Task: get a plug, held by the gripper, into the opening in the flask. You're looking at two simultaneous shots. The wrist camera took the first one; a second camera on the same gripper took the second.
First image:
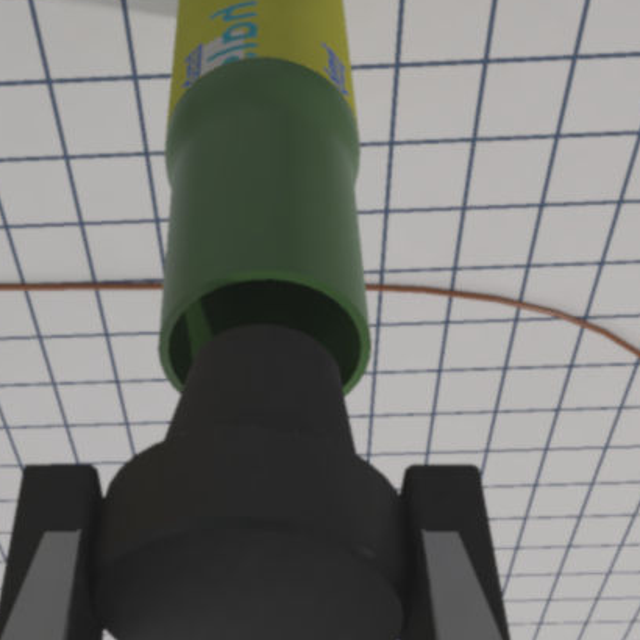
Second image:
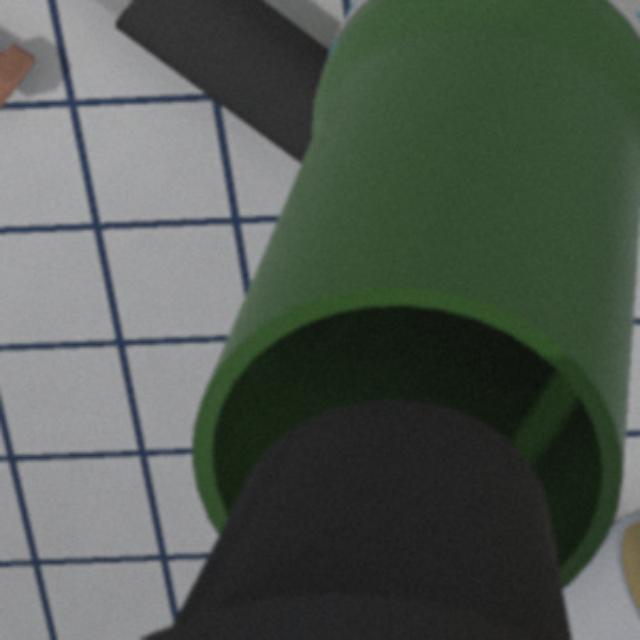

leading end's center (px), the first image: (265,379)
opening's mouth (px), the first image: (264,353)
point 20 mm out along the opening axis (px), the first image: (265,454)
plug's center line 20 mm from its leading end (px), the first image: (257,485)
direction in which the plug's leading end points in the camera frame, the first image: [0.06, -0.79, 0.61]
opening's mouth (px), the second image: (407,469)
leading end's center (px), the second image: (394,526)
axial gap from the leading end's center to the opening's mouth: 5.7 mm
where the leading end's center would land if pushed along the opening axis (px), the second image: (407,471)
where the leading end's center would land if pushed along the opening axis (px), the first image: (264,352)
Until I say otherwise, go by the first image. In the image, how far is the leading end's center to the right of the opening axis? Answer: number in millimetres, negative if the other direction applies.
0.0
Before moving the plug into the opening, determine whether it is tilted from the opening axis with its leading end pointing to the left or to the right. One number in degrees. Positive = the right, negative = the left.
4
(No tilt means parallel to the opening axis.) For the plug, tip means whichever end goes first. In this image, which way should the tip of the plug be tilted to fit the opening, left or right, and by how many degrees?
Left, 4 degrees
